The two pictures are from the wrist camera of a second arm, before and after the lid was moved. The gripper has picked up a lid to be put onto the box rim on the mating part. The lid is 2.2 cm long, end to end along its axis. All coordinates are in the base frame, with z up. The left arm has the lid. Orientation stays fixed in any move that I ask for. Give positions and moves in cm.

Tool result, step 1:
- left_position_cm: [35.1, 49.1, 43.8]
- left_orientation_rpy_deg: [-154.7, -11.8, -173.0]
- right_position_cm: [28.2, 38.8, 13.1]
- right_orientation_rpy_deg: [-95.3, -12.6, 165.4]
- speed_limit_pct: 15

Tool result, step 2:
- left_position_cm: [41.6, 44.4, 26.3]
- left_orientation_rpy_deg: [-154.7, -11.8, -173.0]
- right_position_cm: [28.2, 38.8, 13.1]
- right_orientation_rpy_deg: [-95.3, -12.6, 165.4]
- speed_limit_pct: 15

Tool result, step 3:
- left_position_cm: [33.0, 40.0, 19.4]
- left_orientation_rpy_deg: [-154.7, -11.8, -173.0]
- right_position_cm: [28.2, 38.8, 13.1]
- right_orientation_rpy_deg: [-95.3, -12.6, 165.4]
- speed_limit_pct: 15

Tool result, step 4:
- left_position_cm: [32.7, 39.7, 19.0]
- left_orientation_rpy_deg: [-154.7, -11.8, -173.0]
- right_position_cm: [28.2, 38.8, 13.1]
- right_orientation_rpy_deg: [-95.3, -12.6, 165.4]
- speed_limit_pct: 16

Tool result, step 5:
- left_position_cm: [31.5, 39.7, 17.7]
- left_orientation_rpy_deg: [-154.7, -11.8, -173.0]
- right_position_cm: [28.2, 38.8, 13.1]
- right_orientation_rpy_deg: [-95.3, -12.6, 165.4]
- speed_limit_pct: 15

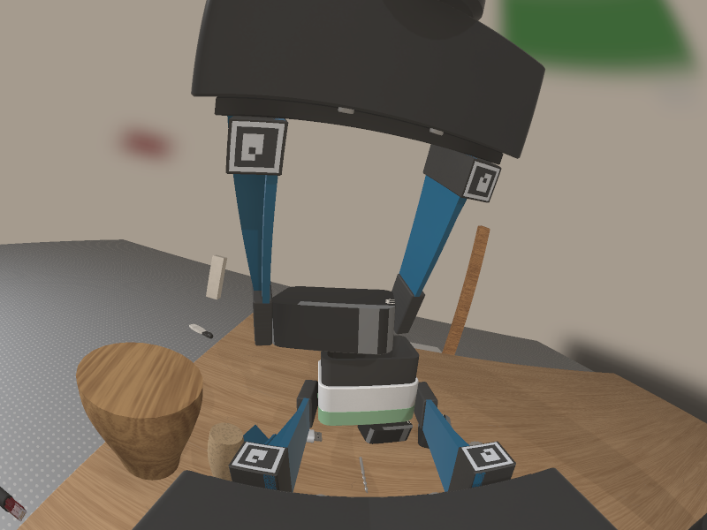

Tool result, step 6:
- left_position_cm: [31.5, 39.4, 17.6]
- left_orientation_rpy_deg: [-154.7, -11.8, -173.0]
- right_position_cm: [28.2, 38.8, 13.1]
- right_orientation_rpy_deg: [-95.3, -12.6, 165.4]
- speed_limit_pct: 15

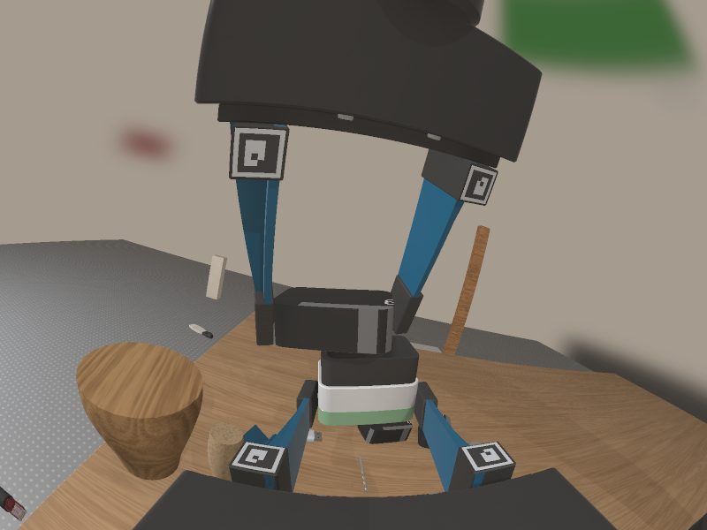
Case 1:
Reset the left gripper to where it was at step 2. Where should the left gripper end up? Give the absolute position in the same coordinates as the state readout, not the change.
[41.6, 44.4, 26.3]
